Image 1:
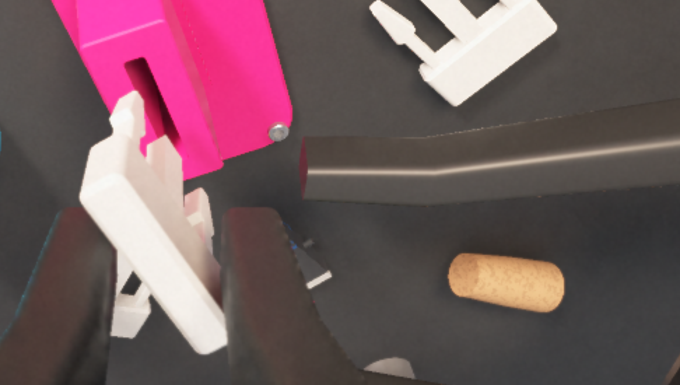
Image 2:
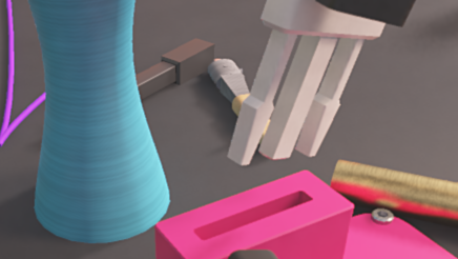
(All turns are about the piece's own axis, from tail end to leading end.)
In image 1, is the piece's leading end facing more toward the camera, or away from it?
away

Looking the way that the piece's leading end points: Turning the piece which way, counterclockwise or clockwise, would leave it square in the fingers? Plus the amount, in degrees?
31.9 degrees clockwise
